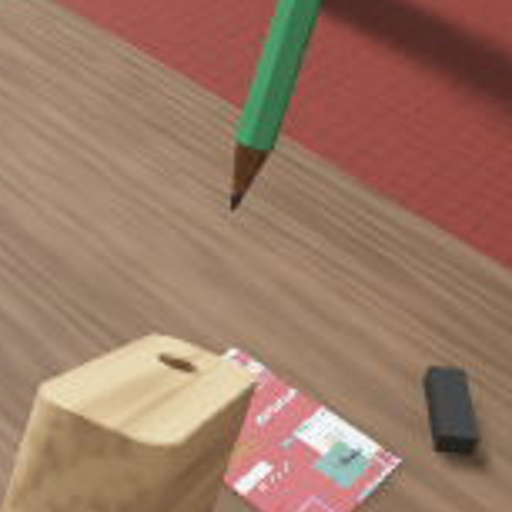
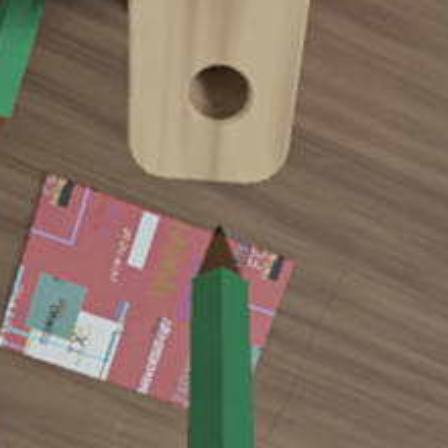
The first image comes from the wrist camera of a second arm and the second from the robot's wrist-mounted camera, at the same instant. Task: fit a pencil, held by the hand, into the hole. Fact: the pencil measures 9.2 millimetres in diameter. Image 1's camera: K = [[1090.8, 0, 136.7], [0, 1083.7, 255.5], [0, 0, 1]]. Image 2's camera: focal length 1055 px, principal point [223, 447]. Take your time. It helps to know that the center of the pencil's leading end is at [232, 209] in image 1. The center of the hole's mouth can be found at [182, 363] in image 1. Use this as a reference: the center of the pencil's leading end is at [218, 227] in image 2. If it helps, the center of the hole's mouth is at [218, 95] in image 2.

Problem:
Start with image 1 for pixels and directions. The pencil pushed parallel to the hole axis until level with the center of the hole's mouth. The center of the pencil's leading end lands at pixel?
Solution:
[181, 363]
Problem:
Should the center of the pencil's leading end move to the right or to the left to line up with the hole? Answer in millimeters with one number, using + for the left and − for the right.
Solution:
0
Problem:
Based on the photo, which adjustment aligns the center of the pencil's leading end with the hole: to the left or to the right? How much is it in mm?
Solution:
0 mm
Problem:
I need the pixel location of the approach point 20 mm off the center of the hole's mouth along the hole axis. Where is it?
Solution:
[209, 281]
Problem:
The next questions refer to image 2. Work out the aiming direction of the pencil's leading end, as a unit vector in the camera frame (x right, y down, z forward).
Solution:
[-0.01, -0.76, 0.65]
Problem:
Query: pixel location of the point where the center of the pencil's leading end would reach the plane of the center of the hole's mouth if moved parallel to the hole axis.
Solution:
[219, 94]
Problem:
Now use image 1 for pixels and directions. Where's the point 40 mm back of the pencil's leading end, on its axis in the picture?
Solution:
[290, 32]
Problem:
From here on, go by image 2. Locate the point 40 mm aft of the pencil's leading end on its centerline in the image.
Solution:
[220, 425]
